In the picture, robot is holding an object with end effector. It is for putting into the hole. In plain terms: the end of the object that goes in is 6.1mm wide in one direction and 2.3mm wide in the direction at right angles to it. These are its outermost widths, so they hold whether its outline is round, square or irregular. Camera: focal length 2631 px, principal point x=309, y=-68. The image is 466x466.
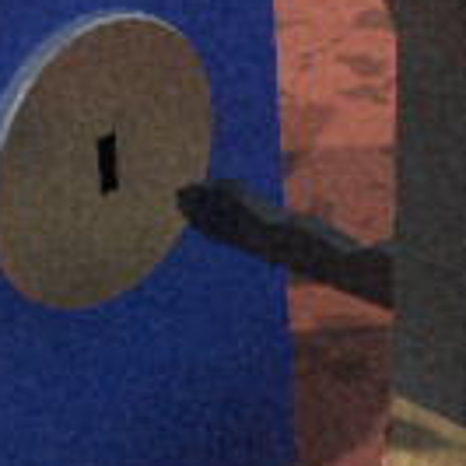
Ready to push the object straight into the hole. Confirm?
Yes. It's lined up and straight, so push it straight in.

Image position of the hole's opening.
x=107, y=164

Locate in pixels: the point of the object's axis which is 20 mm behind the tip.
x=338, y=253

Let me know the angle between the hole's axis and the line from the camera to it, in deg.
48°

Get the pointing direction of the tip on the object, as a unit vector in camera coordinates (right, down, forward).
[-0.74, -0.21, 0.64]

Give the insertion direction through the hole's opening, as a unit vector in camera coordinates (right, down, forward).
[-0.74, -0.22, 0.64]

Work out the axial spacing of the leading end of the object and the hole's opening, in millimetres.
11 mm

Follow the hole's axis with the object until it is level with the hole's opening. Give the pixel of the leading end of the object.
x=108, y=164

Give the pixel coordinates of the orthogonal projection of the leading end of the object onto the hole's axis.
x=184, y=194

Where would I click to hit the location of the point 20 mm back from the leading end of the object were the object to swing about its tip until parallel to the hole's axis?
x=338, y=255
